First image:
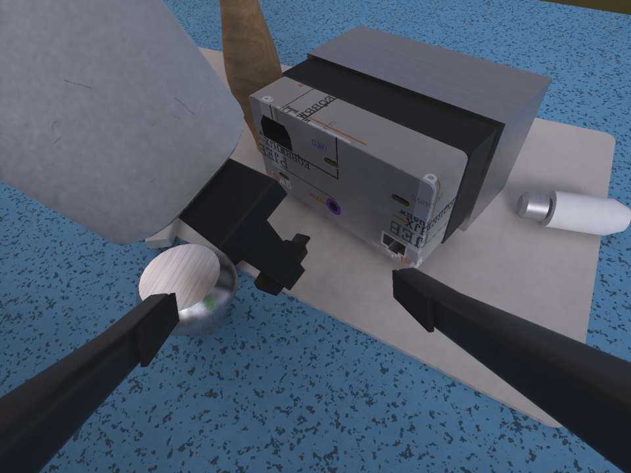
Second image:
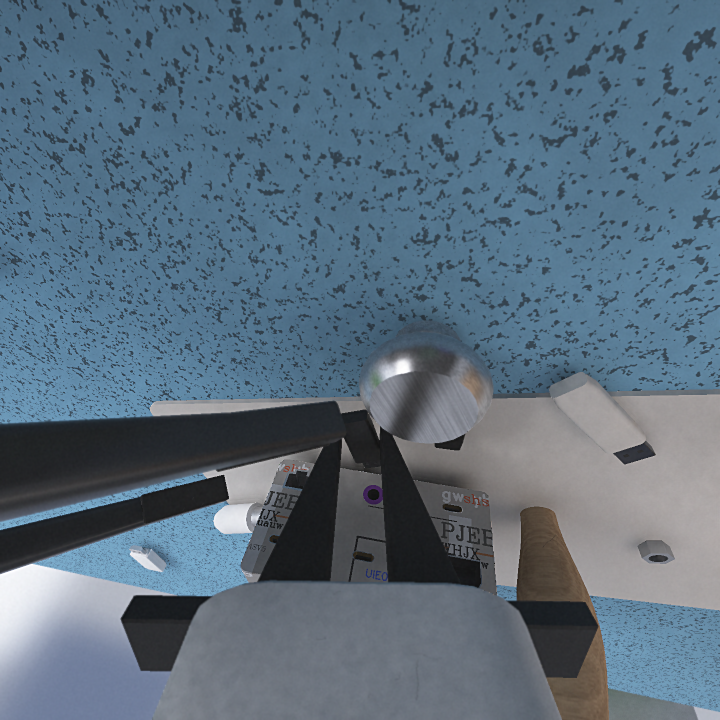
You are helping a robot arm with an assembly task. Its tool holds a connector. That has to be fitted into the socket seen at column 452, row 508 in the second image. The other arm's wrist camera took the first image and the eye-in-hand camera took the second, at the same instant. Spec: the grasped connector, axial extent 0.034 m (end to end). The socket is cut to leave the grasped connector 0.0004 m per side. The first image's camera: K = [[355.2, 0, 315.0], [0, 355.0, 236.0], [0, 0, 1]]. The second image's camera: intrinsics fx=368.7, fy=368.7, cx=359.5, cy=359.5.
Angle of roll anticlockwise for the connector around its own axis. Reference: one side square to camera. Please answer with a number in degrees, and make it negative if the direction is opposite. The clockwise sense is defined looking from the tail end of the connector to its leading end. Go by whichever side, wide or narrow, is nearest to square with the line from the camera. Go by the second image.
-19
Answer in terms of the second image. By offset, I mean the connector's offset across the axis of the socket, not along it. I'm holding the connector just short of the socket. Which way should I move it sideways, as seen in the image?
Right.
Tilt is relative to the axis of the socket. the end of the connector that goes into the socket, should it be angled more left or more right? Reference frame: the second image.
left
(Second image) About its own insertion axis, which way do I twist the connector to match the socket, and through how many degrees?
Clockwise, through 10 degrees.
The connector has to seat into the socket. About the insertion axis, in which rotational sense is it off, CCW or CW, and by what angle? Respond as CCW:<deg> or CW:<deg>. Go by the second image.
CCW:10
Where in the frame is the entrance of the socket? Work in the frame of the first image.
(284, 175)
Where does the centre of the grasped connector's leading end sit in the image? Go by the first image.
(303, 235)
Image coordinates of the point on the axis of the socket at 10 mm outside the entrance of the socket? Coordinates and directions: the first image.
(271, 185)
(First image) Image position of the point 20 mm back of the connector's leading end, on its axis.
(282, 265)
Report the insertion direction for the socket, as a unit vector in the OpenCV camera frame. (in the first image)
[0.69, -0.59, 0.41]
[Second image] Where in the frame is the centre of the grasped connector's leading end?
(373, 465)
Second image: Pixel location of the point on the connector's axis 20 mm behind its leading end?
(361, 438)
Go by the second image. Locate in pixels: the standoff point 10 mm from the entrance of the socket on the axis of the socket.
(456, 497)
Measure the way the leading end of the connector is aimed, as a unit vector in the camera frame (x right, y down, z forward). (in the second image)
[0.26, 0.74, 0.62]
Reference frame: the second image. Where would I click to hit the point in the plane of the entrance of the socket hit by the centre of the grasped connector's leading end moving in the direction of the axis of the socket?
(371, 491)
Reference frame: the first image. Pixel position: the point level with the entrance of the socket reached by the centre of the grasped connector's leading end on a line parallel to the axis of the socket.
(335, 209)
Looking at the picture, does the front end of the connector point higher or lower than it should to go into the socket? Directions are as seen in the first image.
higher
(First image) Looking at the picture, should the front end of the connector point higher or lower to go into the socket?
lower
